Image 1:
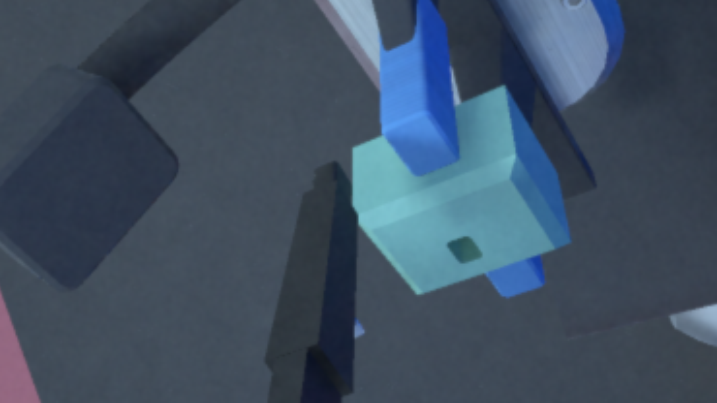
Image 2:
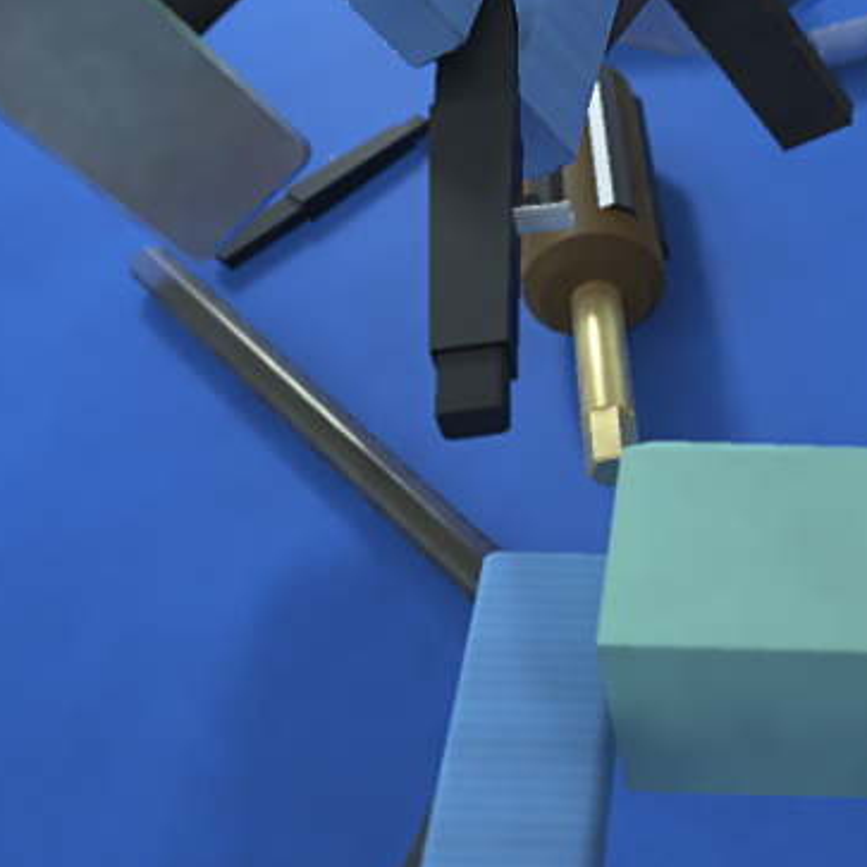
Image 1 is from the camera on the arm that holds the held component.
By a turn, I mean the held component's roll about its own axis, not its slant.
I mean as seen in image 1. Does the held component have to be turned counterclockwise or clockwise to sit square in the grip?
Clockwise
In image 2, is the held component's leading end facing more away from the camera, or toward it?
Toward
